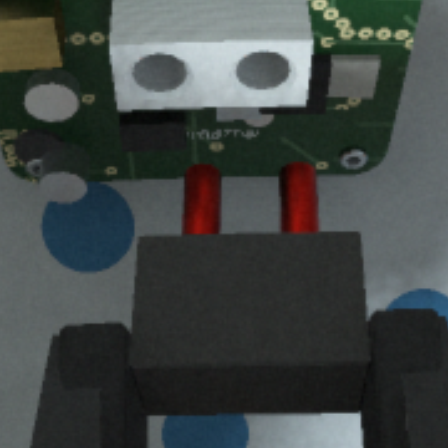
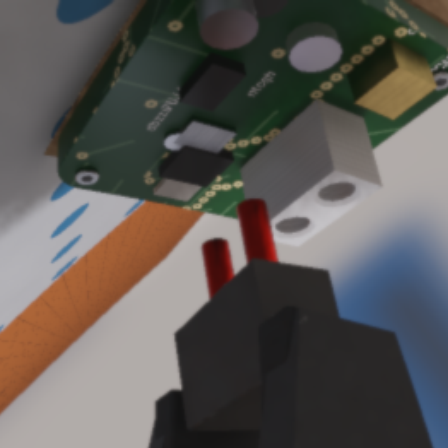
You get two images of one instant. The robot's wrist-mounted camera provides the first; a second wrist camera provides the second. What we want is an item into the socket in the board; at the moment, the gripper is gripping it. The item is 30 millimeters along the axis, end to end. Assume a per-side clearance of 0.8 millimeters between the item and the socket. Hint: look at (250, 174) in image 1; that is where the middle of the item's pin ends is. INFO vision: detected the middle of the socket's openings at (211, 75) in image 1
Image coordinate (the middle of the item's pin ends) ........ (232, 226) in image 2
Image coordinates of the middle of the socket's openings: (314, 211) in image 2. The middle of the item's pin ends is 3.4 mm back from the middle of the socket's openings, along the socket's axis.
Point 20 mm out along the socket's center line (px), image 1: (216, 211)
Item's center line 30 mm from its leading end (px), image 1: (251, 388)
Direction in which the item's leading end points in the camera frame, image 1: [0.01, -0.91, 0.42]
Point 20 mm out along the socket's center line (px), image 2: (336, 319)
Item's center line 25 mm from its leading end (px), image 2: (258, 371)
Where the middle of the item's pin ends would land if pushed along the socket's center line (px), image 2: (229, 208)
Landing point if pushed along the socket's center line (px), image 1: (248, 154)
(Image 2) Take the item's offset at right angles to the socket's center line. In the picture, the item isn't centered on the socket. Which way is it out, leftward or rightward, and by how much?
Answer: Leftward, 13.8 mm
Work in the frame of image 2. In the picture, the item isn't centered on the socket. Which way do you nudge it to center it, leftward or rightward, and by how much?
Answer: Rightward, 13.8 mm
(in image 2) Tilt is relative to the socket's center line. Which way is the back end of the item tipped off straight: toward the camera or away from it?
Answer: The back end is tipped toward the camera.
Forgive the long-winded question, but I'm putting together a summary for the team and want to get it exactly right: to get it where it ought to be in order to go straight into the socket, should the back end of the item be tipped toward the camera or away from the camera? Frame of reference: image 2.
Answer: Away
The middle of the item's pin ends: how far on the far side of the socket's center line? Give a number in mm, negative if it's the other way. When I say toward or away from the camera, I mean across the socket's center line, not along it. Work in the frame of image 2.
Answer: -6.0
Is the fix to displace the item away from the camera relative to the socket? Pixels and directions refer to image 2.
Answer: Yes
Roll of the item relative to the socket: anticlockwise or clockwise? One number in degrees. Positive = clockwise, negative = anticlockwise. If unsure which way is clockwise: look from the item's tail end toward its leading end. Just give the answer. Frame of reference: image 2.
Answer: -3
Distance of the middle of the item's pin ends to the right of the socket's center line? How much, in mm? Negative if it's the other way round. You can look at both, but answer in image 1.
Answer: 4.1
